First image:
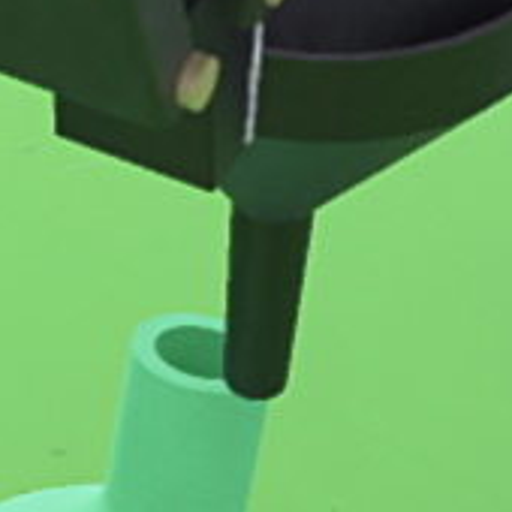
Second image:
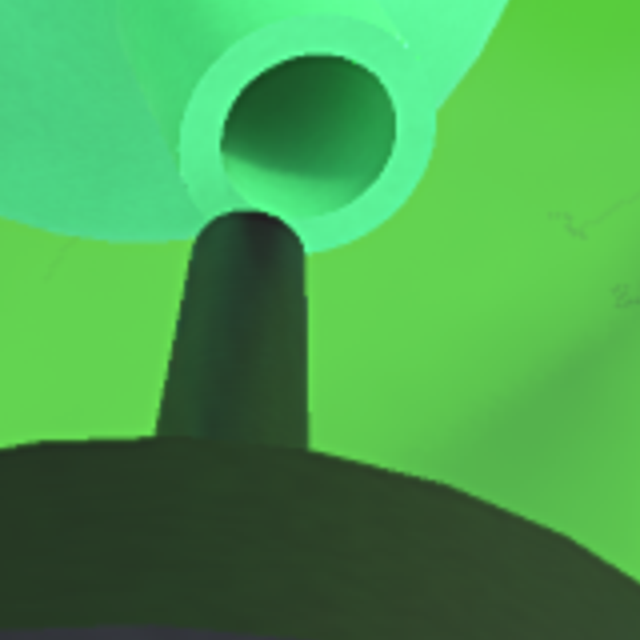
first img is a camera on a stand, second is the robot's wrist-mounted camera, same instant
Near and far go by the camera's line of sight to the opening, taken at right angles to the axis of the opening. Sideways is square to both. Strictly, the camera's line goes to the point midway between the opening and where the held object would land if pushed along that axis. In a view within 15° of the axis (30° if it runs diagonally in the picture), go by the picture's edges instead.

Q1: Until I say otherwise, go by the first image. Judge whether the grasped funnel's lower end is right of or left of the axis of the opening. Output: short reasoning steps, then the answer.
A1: Tip at [255, 377], opening at [203, 352]
Gap along the axis ≈ 1.7 mm
Pushed straight in, it lands at [252, 390]
Its miss has a component of 55.7 px right
Scale that way ≈ 9.38 px/mm
Offset = 55.7 / 9.38 = 5.9 mm
Answer: right

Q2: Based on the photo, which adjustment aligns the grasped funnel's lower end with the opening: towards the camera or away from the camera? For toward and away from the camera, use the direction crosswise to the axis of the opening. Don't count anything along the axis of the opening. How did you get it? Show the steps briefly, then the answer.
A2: The first image: tip at [255, 377], opening at [203, 352]
The second image: tip at [248, 260], opening at [309, 137]
Let g be the gap along the axis, d the offset away from the first image's camera, and s the offset to the right in the first image
s ≈ 5.9 mm
In the first image it looks -1.4 mm out along the axis: 0.86 g + 0.52 d = -1.4
In the second image it looks -6.9 mm across the axis (right is positive): 0.97 d - 0.26 s = -6.9
Solving: g = 1.7 mm, d = -5.5 mm
Answer: away

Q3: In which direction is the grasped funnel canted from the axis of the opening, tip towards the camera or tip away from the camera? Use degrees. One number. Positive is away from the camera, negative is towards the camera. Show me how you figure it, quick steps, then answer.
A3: If it were straight, the grasped funnel would be seen about 59° from end-on
It's seen about 43° from end-on
Its rear end leans 59 - 43 = 16° towards the camera, so its tip points away from the camera
Answer: +16
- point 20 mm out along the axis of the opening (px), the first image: [233, 194]
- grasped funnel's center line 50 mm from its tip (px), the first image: [291, 26]
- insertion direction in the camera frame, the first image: [-0.09, 0.90, 0.42]
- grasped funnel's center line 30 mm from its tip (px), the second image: [221, 556]
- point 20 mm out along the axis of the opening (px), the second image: [405, 305]
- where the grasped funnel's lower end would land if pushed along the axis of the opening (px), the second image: [242, 247]

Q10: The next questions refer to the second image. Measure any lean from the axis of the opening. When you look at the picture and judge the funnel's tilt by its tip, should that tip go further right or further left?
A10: The tip should go further left.

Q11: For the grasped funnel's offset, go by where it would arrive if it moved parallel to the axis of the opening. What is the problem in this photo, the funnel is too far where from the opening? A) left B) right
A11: A
